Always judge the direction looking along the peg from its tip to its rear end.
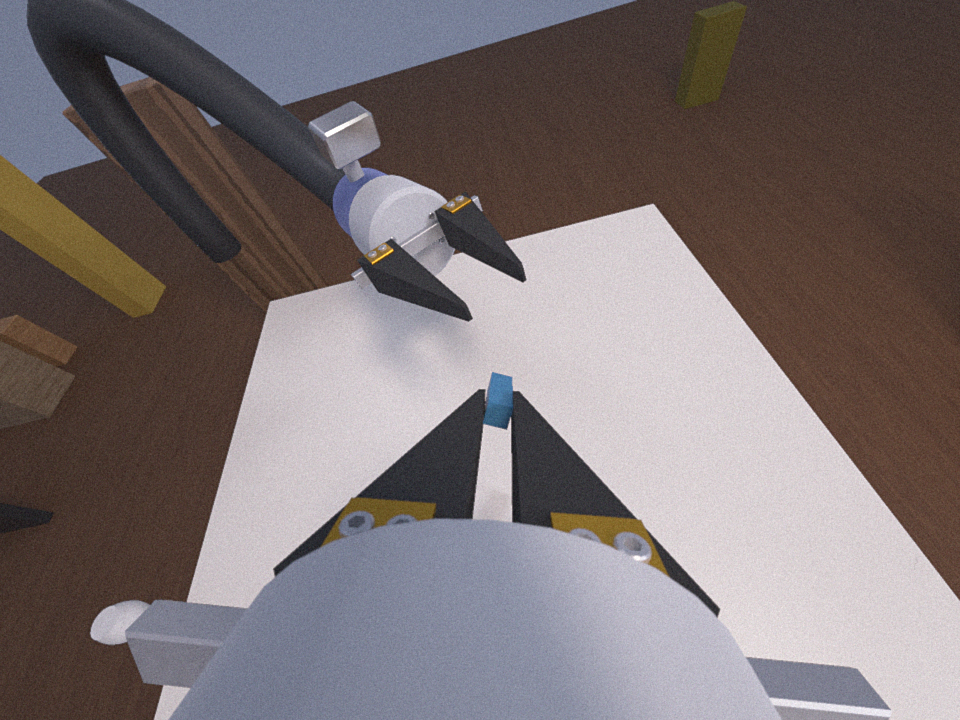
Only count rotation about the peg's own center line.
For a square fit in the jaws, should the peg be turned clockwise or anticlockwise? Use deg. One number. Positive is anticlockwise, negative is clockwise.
-11
